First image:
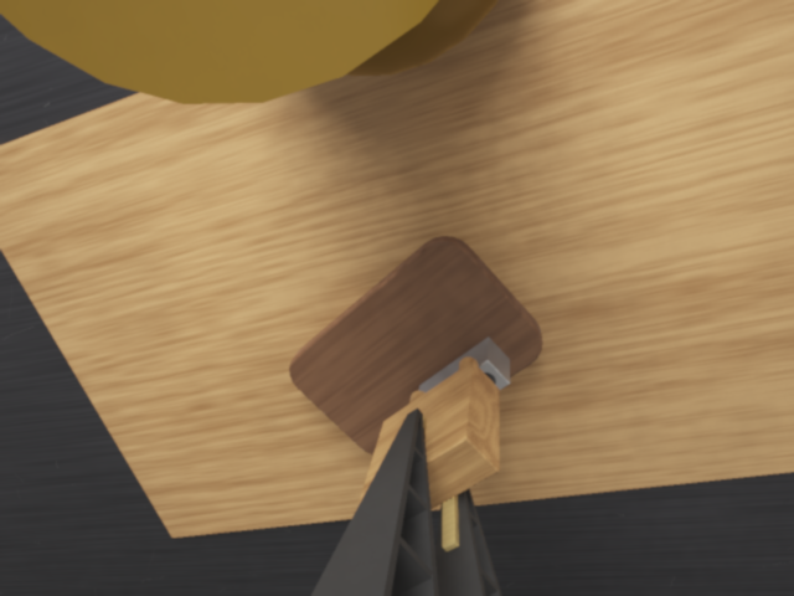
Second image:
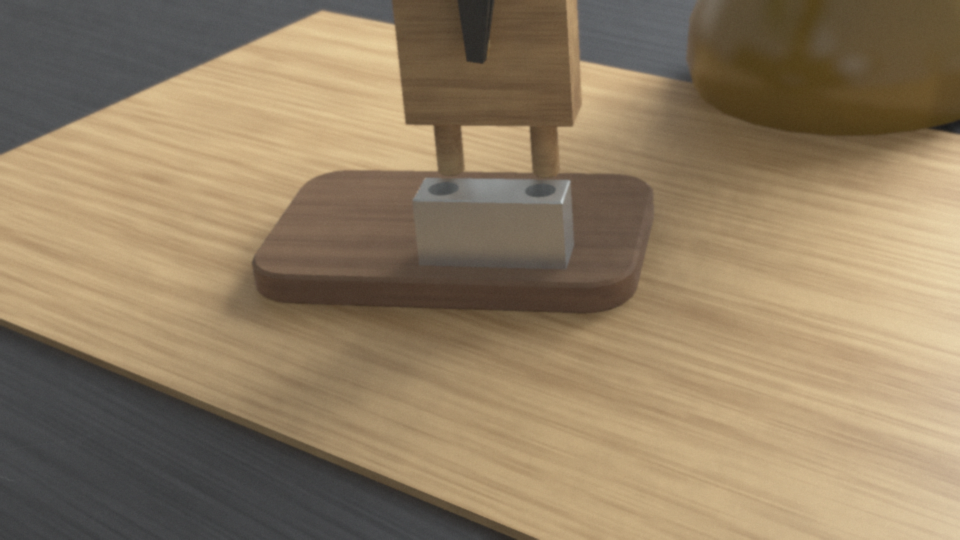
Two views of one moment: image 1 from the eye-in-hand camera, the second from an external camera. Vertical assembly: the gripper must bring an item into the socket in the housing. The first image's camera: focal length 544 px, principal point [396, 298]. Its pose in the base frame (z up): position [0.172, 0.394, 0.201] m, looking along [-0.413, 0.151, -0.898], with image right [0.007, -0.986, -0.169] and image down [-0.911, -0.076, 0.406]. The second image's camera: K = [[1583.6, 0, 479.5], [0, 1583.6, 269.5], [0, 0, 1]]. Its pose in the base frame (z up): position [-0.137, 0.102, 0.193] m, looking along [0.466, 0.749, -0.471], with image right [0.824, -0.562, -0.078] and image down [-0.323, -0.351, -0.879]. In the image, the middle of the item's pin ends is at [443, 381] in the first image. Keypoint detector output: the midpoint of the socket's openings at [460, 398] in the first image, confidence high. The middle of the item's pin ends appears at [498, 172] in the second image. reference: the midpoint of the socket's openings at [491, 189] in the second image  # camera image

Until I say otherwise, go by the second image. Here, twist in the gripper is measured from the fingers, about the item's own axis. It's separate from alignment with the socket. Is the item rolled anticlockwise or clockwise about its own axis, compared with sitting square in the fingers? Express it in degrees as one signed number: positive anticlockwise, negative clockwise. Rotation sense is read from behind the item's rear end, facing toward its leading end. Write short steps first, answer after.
Across its leading end, its midline runs from [438, 171] to [559, 173]
Square in the fingers, that would run from [440, 168] to [558, 176]
So it's rolled about 6° anticlockwise
Answer: 6
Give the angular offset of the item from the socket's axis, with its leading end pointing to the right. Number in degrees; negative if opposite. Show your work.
Leading end at [498, 172]
30 mm back along its center line: [489, 59]
If it were straight, that would be at [489, 59]
The difference has a component of 0.0 px to the right
At about 4.14 px/mm, that's 0.0 / 4.14 = 0.0 mm
Its rear end leans asin(0.0 / 30) = 0° that way
Answer: 0
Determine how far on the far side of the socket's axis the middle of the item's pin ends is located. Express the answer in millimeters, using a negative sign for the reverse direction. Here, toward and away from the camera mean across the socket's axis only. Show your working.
The second image: leading end at [498, 172], socket at [491, 189]
The first image: leading end at [443, 381], socket at [460, 398]
Let g be the gap along the axis, d the offset away from the second image's camera, and s the offset to the right in the second image
s ≈ 2.1 mm
In the second image it looks 4.1 mm out along the axis: 0.9 g + 0.43 d = 4.1
In the first image it looks -6.9 mm across the axis (right is positive): -0.86 d + 0.51 s = -6.9
Solving: g = 0.1 mm, d = 9.3 mm
Answer: 9.3
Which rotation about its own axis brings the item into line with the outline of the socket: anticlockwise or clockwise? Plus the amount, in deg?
1° anticlockwise
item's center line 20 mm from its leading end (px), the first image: [438, 412]
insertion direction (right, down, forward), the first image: [0.17, -0.41, 0.90]
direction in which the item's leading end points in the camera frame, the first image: [0.17, -0.41, 0.90]
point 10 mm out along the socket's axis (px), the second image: [488, 152]
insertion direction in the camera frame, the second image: [0.08, 0.88, 0.47]
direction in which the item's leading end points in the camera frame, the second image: [0.08, 0.88, 0.47]
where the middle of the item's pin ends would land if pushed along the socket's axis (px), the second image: [498, 173]
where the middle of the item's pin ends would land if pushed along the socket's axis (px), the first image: [443, 381]
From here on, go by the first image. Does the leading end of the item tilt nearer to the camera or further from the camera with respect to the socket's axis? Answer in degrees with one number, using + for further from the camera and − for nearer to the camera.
0
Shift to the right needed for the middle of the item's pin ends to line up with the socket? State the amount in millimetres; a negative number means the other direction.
7.1
